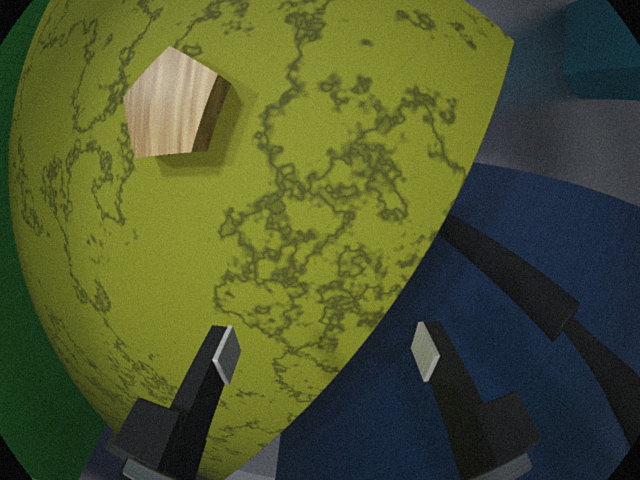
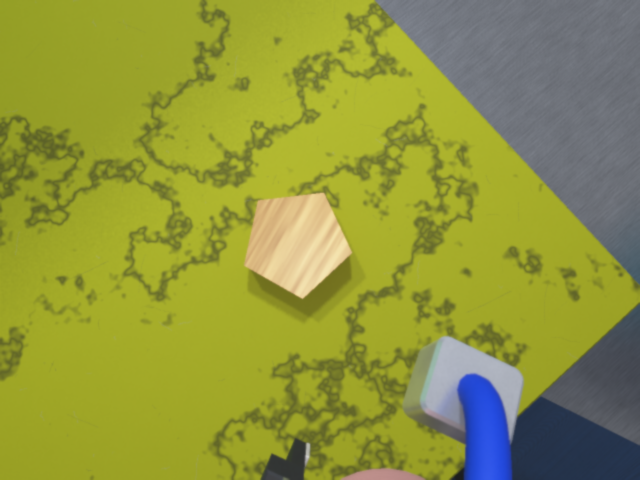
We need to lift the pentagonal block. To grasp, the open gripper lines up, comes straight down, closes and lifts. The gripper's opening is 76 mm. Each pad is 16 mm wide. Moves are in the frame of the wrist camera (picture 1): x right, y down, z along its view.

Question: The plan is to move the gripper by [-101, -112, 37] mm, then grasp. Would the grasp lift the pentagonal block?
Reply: Yes

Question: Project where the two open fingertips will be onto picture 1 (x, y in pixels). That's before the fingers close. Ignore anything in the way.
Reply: [138, 147] and [223, 126]

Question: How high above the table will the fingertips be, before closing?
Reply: 6 mm

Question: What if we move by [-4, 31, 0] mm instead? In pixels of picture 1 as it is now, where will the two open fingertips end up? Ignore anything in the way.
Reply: [236, 393] and [396, 393]

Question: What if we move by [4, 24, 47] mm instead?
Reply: [270, 343] and [388, 340]

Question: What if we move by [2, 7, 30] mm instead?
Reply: [259, 329] and [396, 326]

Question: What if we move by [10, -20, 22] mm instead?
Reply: [268, 284] and [418, 280]

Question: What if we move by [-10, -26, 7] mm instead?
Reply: [219, 276] and [391, 274]

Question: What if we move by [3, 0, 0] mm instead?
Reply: [243, 339] and [420, 334]

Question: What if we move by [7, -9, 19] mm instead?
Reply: [262, 307] and [414, 302]

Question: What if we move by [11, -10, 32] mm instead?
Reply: [274, 300] and [411, 295]
